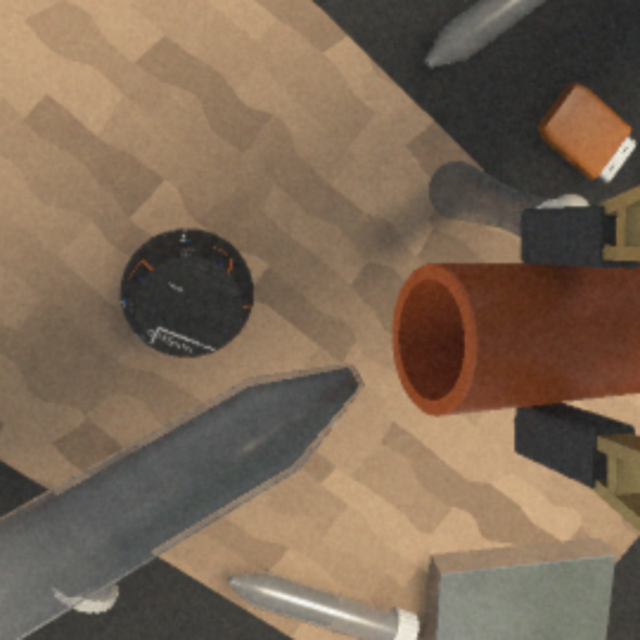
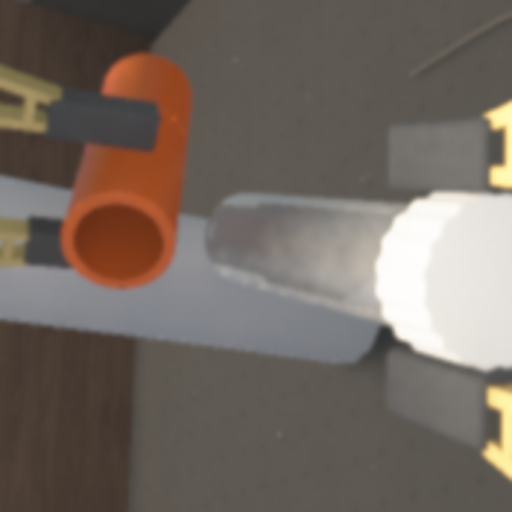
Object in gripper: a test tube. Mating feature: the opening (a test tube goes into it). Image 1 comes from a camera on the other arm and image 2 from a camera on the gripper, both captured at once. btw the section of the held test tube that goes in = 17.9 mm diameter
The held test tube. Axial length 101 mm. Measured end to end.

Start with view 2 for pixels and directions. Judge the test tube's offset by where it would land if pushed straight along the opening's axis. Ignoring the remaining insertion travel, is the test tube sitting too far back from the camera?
No.

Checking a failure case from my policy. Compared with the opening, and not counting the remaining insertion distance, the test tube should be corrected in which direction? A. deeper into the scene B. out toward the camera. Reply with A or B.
A

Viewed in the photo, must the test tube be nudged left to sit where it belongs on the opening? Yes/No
Yes

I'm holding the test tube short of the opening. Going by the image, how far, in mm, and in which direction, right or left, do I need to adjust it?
20.6 mm, left

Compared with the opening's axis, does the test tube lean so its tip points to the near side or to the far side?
far side

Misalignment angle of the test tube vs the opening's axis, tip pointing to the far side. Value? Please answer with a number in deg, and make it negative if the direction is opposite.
29.3

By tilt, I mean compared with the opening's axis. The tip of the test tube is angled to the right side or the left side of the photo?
It is angled to the left side.

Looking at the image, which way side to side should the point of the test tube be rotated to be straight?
Right
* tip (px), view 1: (358, 374)
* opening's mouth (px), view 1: (429, 339)
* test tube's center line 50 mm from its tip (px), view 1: (85, 534)
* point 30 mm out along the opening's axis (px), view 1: (244, 349)
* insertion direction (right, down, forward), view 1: [0.81, -0.01, 0.59]
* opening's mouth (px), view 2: (118, 242)
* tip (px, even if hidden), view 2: (219, 233)
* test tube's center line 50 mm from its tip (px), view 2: (322, 251)
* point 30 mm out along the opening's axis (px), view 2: (102, 325)
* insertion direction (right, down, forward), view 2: [-0.08, -0.50, 0.86]
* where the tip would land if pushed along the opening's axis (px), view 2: (219, 229)
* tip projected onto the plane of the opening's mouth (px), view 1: (366, 373)

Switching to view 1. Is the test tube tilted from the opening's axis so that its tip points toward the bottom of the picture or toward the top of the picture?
up

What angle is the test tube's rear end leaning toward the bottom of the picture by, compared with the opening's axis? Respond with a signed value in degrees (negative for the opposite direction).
26.6

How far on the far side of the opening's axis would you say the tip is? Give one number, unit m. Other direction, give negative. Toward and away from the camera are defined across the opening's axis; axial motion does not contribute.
0.0210
